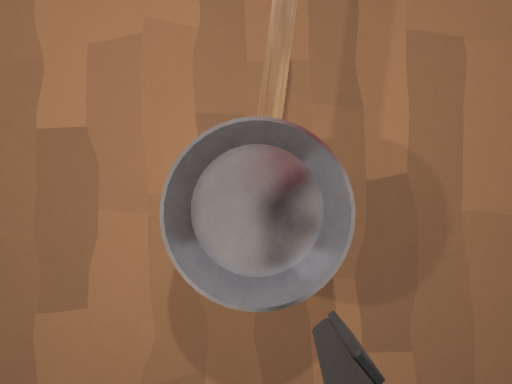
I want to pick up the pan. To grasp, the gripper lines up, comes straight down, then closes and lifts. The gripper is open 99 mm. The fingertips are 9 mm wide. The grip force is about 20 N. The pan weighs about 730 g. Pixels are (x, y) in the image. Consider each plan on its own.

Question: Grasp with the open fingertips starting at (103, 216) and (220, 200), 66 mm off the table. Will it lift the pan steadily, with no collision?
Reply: No.

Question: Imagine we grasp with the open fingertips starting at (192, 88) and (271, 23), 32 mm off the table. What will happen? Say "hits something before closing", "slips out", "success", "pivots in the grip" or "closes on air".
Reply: hits something before closing

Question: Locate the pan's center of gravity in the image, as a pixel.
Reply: (258, 202)
